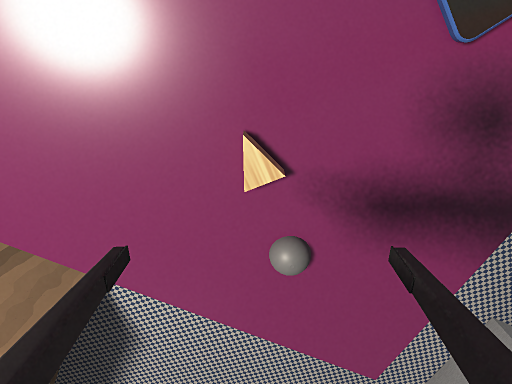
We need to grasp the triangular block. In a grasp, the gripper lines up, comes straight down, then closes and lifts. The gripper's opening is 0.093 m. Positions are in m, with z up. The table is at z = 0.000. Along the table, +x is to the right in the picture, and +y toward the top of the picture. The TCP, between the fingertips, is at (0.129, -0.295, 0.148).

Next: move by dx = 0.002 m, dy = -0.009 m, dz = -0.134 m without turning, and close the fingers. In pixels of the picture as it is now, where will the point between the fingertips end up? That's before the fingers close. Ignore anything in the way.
(261, 164)

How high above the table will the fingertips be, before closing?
0.014 m

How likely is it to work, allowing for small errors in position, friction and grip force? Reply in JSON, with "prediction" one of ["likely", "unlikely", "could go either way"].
{"prediction": "likely"}
